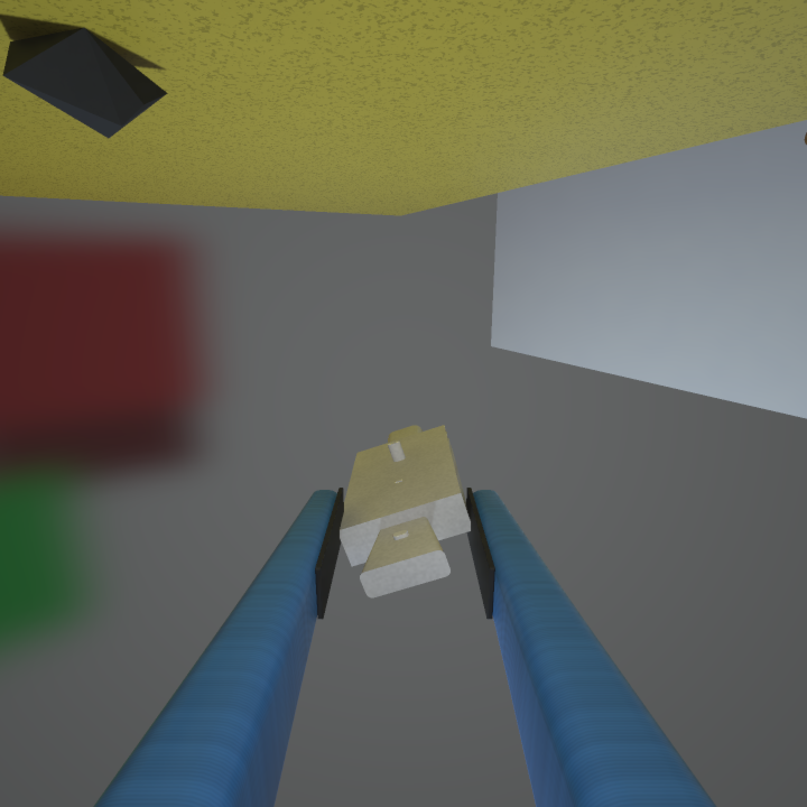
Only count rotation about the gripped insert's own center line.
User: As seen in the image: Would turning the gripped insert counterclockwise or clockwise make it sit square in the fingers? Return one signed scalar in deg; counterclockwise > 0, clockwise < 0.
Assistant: -19

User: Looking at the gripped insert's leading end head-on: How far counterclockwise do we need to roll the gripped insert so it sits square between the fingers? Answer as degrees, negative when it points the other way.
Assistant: 19

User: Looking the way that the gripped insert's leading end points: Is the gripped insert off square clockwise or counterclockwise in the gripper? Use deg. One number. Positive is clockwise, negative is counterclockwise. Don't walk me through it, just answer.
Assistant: -19
